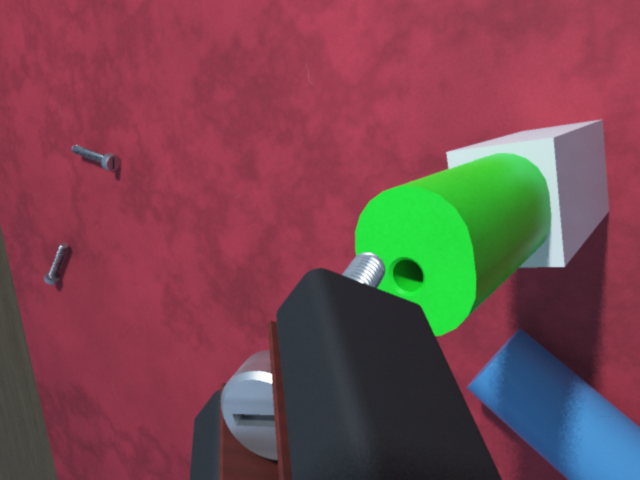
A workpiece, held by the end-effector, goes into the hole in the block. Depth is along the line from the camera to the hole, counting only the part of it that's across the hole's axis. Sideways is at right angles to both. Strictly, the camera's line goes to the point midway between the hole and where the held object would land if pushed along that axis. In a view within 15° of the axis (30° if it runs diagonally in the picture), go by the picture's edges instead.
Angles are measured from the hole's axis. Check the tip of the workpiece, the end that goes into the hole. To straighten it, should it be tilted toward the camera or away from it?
Toward the camera
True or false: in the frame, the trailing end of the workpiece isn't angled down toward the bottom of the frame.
False
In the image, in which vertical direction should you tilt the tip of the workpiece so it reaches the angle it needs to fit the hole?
Down
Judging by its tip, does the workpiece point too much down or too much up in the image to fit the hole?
up
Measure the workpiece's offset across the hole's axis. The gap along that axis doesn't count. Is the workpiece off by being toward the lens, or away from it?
Toward the lens, 3.0 mm.
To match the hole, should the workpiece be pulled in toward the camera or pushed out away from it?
Pushed out
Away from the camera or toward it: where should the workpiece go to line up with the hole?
Away from it
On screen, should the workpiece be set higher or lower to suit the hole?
lower
